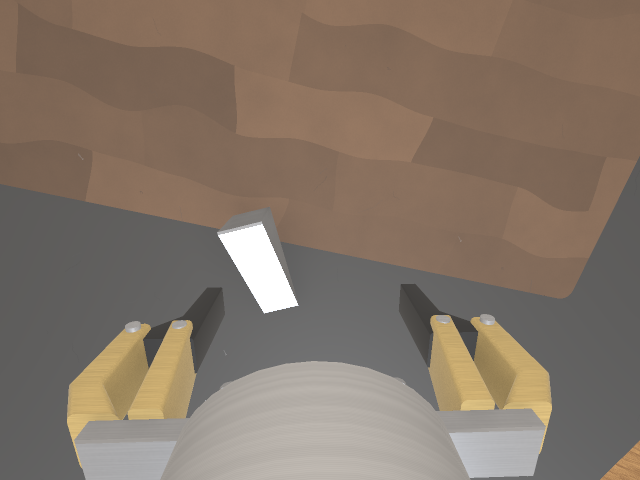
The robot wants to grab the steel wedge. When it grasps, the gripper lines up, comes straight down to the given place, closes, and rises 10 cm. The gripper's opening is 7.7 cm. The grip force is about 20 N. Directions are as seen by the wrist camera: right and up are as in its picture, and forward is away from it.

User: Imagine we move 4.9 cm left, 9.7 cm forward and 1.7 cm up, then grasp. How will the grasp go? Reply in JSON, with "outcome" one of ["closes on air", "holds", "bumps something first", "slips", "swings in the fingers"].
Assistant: {"outcome": "holds"}
